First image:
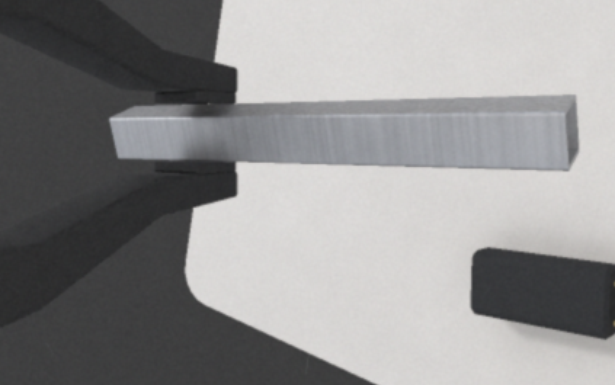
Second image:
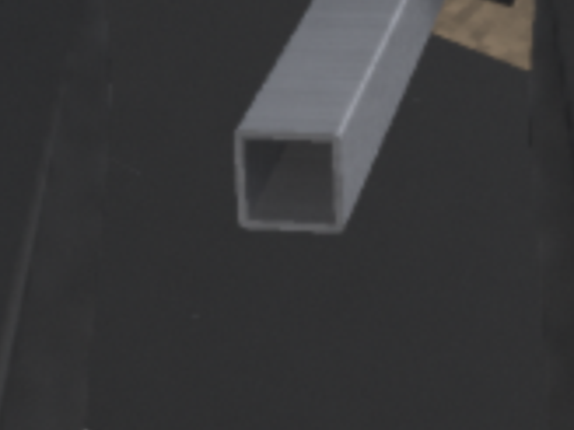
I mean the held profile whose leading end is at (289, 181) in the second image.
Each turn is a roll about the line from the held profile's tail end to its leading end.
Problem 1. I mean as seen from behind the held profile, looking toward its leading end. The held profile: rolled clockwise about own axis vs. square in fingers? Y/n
yes
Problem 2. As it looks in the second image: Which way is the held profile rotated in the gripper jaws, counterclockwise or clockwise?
counterclockwise
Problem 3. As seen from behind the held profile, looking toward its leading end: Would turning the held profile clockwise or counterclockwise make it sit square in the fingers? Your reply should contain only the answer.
counterclockwise
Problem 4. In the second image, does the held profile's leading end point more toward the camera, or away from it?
toward
